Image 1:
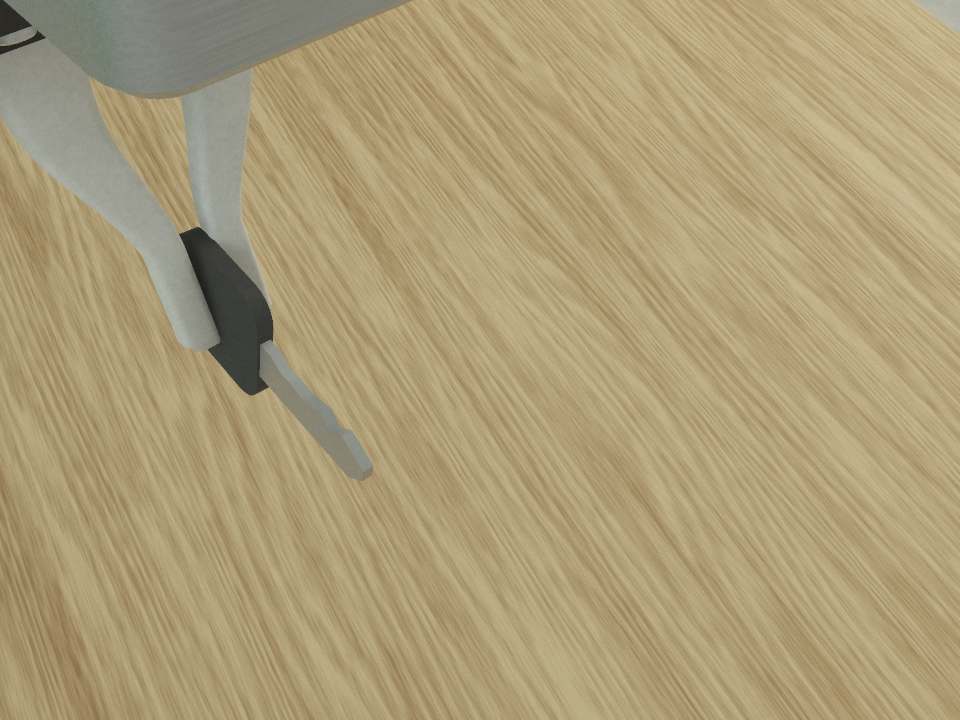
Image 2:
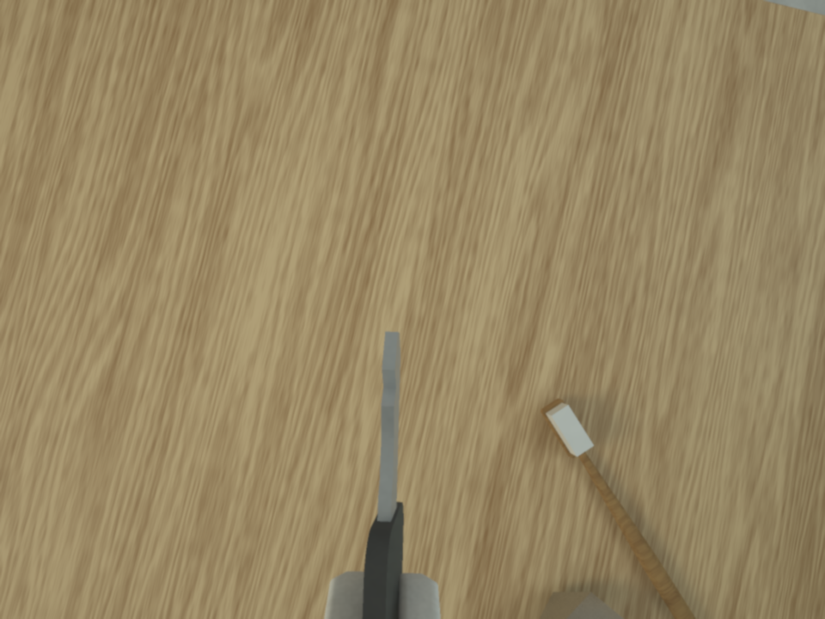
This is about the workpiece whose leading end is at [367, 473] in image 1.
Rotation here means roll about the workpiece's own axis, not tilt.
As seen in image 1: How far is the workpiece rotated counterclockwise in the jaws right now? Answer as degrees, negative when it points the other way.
-6

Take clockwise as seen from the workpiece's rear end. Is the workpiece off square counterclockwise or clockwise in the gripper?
Counterclockwise
